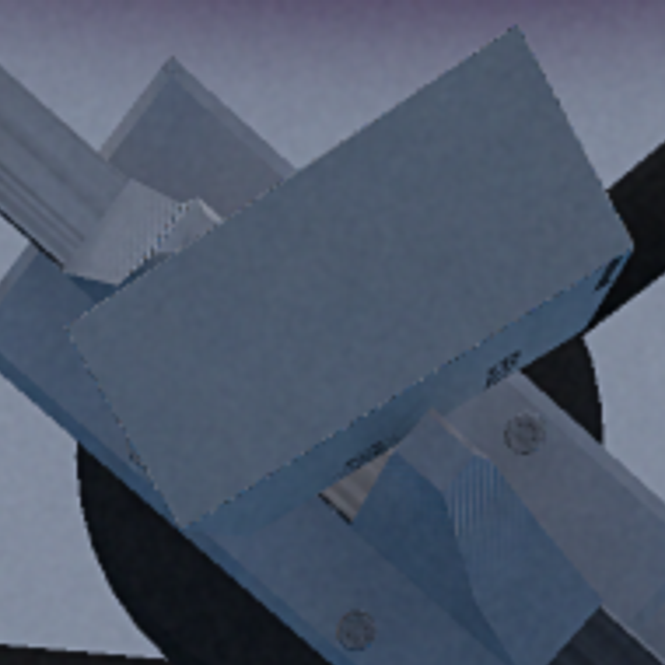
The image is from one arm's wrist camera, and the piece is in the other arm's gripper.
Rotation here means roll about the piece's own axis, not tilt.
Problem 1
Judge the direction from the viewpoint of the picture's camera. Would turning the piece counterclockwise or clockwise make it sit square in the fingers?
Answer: Counterclockwise
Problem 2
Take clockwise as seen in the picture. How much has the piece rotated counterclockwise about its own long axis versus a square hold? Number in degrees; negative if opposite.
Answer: -19
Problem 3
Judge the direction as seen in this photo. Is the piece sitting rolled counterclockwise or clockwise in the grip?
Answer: Clockwise
